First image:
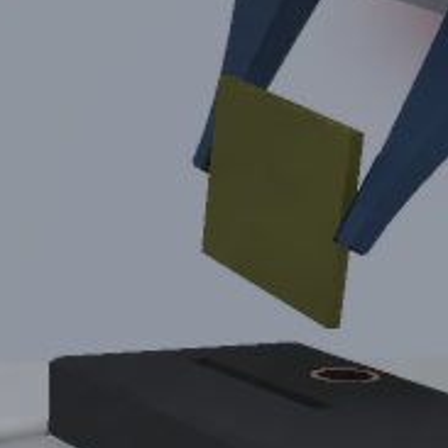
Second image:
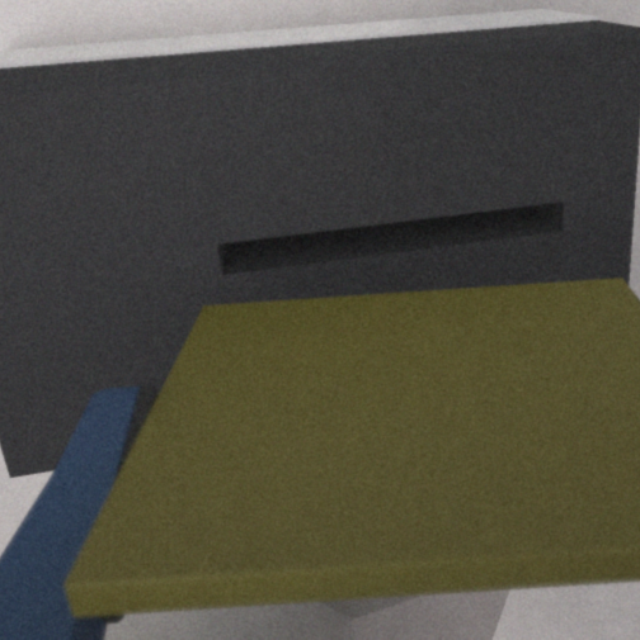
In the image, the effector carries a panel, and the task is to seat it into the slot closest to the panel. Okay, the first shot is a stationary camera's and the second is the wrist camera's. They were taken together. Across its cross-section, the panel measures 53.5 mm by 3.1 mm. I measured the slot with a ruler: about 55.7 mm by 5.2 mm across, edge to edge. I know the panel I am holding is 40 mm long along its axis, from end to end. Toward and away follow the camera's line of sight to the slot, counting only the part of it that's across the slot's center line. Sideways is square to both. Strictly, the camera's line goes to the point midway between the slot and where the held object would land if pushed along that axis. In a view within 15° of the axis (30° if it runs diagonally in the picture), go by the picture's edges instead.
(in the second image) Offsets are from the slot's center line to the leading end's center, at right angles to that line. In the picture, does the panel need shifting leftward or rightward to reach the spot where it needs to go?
It needs shifting rightward.
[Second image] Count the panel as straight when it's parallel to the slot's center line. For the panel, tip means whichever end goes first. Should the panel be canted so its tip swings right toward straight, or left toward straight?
Left
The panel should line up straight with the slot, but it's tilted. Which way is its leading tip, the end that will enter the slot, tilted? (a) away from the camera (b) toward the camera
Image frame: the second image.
a
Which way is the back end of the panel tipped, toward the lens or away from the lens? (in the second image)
Toward the lens
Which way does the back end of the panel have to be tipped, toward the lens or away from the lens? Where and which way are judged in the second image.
Away from the lens
